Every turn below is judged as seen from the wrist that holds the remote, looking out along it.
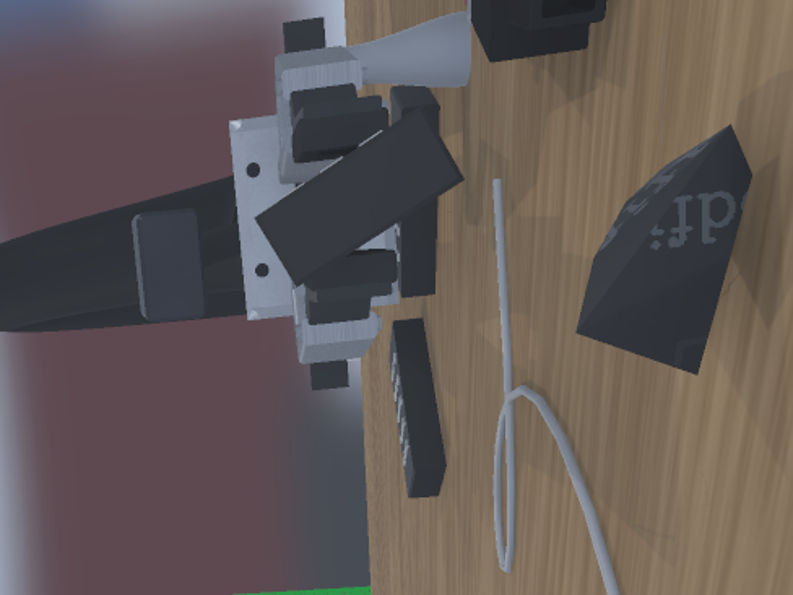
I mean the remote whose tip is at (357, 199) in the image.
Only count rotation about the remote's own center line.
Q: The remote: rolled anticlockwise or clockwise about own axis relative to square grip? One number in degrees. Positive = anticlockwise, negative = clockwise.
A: -27
